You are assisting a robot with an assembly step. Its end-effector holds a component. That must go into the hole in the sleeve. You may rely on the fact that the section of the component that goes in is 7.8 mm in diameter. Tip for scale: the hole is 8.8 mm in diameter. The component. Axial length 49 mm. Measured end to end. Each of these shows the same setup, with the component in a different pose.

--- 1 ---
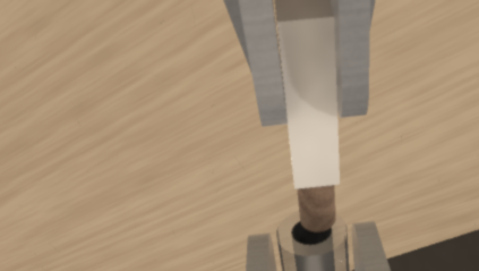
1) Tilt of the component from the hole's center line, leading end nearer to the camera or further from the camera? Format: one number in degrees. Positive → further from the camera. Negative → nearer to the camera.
4.0
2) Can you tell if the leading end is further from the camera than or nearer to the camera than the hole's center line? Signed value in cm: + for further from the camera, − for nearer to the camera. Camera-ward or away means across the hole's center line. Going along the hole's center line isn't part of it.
0.3
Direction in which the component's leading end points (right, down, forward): [0.04, 0.65, 0.76]

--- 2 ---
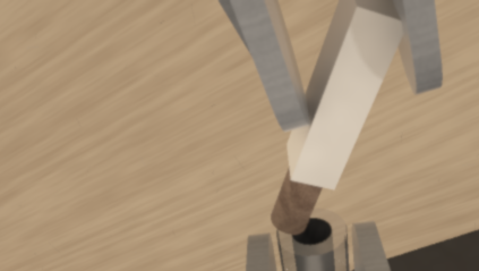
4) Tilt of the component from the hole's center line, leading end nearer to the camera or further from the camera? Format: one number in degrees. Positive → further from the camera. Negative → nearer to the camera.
-0.1
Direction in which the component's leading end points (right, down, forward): [-0.33, 0.69, 0.64]

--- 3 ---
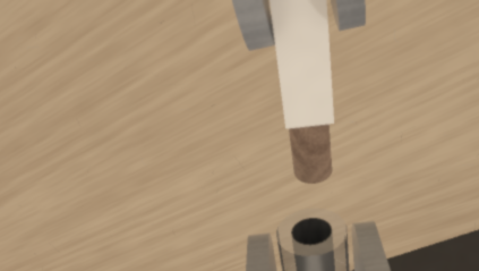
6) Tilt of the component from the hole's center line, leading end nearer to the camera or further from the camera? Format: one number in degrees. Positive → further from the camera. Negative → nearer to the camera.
0.3
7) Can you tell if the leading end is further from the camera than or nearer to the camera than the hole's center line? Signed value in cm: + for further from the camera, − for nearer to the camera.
0.3
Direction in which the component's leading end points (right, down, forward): [0.06, 0.70, 0.72]

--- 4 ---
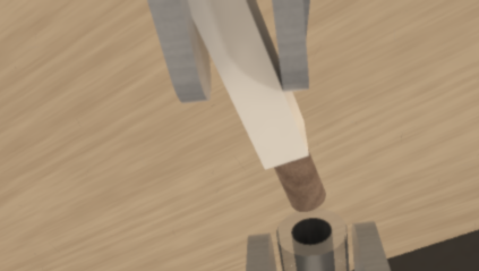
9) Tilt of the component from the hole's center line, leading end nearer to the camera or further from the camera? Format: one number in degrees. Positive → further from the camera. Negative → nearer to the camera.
0.3
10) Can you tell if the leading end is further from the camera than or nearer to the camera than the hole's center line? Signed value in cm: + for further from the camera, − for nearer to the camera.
0.3
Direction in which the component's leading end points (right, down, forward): [0.30, 0.65, 0.70]

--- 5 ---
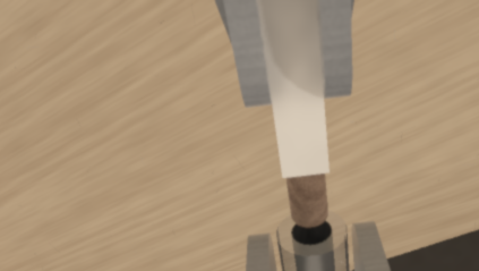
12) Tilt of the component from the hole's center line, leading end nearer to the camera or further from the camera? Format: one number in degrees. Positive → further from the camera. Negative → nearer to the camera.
0.0
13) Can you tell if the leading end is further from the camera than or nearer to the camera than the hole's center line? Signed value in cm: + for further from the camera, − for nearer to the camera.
0.0
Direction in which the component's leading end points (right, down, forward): [0.07, 0.70, 0.71]

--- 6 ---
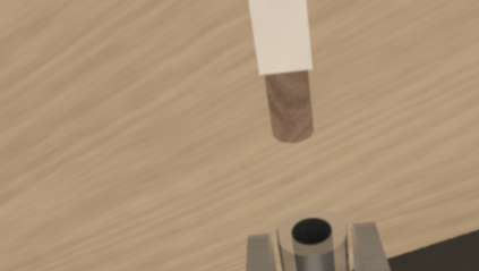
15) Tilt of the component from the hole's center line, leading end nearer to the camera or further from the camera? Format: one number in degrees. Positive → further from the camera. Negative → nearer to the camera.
-2.9
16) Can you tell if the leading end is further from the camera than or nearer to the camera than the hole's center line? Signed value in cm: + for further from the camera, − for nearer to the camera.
0.1
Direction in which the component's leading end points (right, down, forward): [0.07, 0.73, 0.68]

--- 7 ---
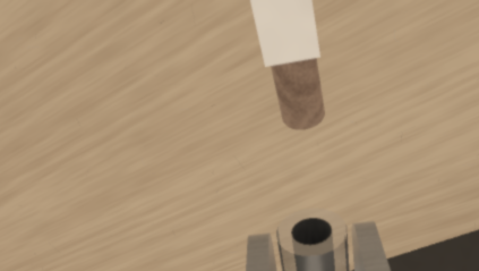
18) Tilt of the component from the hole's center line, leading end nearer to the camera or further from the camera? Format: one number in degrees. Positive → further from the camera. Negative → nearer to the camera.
3.8
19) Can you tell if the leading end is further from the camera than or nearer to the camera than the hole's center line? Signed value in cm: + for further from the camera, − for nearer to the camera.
-0.2
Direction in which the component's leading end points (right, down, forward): [0.13, 0.64, 0.76]
